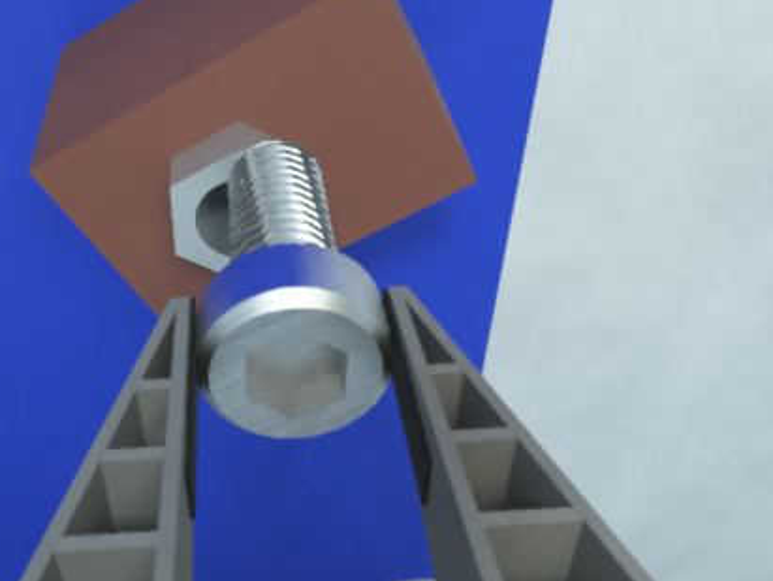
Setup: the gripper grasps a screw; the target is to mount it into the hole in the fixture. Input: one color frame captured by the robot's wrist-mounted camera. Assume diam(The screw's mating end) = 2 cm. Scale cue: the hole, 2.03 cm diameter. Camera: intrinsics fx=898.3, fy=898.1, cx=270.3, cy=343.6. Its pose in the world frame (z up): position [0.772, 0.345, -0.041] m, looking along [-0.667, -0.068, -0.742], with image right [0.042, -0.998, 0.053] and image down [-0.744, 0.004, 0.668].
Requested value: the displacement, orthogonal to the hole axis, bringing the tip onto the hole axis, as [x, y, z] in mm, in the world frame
[-10.2, 6.5, 0.0]
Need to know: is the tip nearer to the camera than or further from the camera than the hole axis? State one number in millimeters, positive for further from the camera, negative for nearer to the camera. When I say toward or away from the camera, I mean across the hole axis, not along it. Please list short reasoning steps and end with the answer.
Tip at (274, 180), hole at (242, 219)
Gap along the axis ≈ 0.6 mm
Pushed straight in, it lands at (274, 179)
Its miss has a component of 38.2 px nearer to the camera
Scale that way ≈ 4.02 px/mm
Offset = 38.2 / 4.02 = 9.5 mm
Answer: -9.5
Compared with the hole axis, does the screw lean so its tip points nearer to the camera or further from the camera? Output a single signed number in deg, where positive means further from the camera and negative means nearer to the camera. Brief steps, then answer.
If it were straight, the screw would be seen about 32° from end-on
It's seen about 29° from end-on
Its tail end leans 32 - 29 = 3° nearer to the camera, so its tip points further from the camera
Answer: 3
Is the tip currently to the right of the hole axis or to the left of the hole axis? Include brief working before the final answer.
Tip at (274, 180), hole at (242, 219)
Gap along the axis ≈ 0.6 mm
Pushed straight in, it lands at (274, 179)
Its miss has a component of 35.3 px to the right
Scale that way ≈ 4.73 px/mm
Offset = 35.3 / 4.73 = 7.5 mm
Answer: Right
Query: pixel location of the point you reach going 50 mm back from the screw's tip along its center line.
(291, 330)
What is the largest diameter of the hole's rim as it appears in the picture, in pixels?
94 px
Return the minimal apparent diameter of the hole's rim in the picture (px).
78 px
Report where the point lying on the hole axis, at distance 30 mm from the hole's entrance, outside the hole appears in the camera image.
(247, 309)
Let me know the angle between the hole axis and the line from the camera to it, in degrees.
34°
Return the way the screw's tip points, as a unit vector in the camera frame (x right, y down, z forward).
[-0.05, -0.63, 0.77]
